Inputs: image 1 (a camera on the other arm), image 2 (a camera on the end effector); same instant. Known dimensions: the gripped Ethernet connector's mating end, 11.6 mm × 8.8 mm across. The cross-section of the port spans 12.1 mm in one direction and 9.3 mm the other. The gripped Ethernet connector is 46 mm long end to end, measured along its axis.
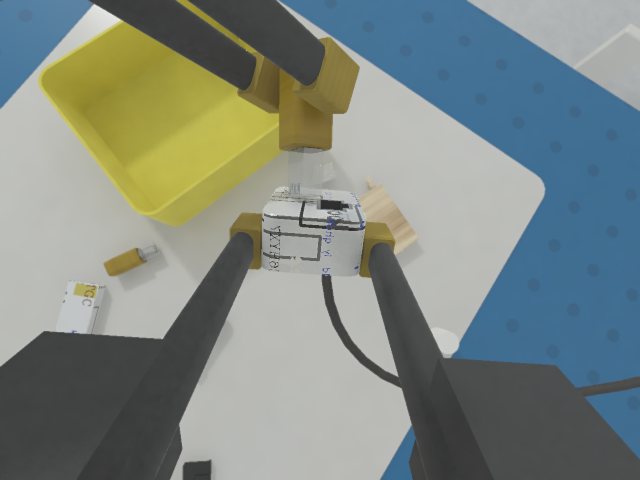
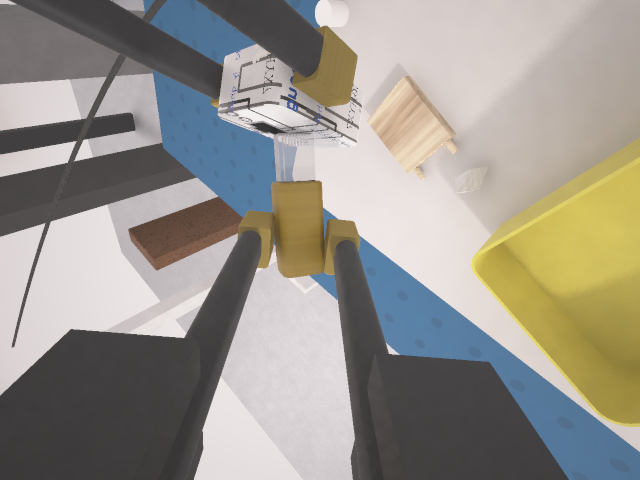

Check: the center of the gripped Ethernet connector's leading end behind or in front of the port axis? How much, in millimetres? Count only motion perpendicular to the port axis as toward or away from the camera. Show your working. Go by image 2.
Image 2: tip at [293, 134], port at [270, 129]
Image 1: tip at [303, 196], port at [331, 204]
Let g be the gap along the axis, d the offset away from image 2's camera, and s the offset to the right in image 2
s ≈ 7.5 mm
In image 2 it looks 0.3 mm out along the axis: 0.97 g + 0.24 d - 0.01 s = 0.3
In image 1 it looks -9.3 mm across the axis (right is positive): 0.72 d - 0.69 s = -9.3
Solving: g = 1.8 mm, d = -5.7 mm
Answer: 5.7 mm in front
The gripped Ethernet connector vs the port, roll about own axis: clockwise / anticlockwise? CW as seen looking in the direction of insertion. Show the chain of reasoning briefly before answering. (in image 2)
Across its tip, its midline runs from [275, 134] to [310, 134]
Matched to the port, that would run from [279, 133] to [305, 135]
So it's rolled about 29° anticlockwise
Answer: anticlockwise
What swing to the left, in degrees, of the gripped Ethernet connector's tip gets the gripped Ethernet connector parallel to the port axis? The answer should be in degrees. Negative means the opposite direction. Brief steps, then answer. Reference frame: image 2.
Tip at [293, 134]
30 mm back along its center line: [298, 226]
If it were straight, that would be at [280, 226]
The difference has a component of 18.4 px to the right
At about 3.0 px/mm, that's 18.4 / 3.0 = 6.1 mm
Its tail end leans asin(6.1 / 30) = 12° that way, so its tip points to the left
Answer: -12
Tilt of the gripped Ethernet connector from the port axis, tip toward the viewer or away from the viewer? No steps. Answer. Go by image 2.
toward
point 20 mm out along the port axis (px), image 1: [337, 141]
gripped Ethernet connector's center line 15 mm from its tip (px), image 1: [304, 149]
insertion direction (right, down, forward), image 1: [-0.08, 0.93, 0.35]
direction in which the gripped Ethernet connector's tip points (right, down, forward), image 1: [-0.03, 0.99, 0.13]
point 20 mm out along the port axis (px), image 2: [262, 188]
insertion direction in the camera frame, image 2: [0.14, -0.99, -0.06]
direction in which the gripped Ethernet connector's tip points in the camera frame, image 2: [-0.04, -0.98, -0.20]
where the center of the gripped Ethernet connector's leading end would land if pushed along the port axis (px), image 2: [293, 128]
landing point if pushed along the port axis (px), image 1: [303, 201]
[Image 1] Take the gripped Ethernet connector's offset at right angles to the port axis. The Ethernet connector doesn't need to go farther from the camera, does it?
No, it doesn't.
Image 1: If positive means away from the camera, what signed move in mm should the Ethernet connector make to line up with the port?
-2.0 mm
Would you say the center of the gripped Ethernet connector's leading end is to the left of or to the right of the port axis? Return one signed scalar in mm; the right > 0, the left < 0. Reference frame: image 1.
-9.2
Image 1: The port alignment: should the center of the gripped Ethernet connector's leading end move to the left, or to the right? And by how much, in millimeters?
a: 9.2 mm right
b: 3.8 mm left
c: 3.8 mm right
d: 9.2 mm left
a
